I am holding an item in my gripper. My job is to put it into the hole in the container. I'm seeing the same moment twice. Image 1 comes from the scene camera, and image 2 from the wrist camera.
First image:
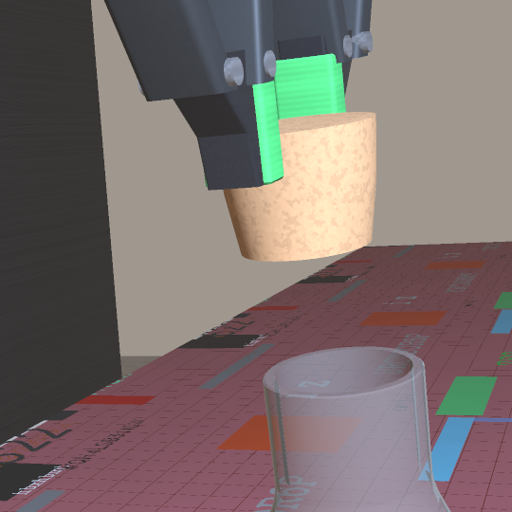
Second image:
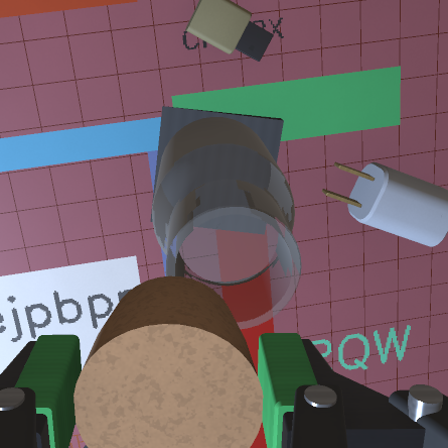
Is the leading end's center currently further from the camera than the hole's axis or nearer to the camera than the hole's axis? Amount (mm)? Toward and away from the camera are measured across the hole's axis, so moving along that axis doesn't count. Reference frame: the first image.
nearer, 15 mm
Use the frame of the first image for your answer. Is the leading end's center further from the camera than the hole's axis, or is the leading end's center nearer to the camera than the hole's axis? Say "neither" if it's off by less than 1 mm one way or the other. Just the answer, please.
nearer
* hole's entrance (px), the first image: (342, 369)
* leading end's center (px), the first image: (306, 246)
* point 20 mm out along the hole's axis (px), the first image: (334, 282)
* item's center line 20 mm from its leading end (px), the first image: (295, 147)
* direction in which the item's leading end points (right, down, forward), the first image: [0.13, 0.95, 0.28]
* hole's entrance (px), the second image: (233, 270)
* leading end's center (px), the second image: (172, 333)
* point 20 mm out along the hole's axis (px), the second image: (240, 306)
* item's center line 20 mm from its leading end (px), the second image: (169, 392)
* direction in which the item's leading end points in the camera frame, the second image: [-0.01, -0.30, 0.95]
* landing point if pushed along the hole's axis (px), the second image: (175, 271)
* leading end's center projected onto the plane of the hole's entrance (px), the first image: (321, 392)
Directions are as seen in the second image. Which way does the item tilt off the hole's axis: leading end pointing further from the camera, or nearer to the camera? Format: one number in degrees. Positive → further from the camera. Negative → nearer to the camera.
0
